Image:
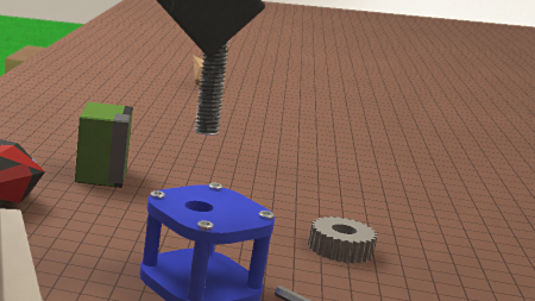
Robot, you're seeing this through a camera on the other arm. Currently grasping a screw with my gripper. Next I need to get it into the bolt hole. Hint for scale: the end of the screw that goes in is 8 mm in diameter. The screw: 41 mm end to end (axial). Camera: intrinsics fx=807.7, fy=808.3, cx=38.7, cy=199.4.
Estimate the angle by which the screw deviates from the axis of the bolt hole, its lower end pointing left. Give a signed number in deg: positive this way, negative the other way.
-1

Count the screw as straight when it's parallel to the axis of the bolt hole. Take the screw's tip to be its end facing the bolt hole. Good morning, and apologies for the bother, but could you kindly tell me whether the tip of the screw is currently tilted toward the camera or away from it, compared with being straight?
Toward

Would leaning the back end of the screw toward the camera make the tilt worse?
No
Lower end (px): (206, 132)
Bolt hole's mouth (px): (199, 206)
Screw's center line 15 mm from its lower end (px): (211, 85)
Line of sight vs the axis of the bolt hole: 68°
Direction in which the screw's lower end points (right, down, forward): [-0.05, 0.96, 0.27]
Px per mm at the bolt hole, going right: 3.1
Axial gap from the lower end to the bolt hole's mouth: 25 mm
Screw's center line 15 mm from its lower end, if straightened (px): (212, 86)
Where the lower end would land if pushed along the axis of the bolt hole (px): (196, 206)
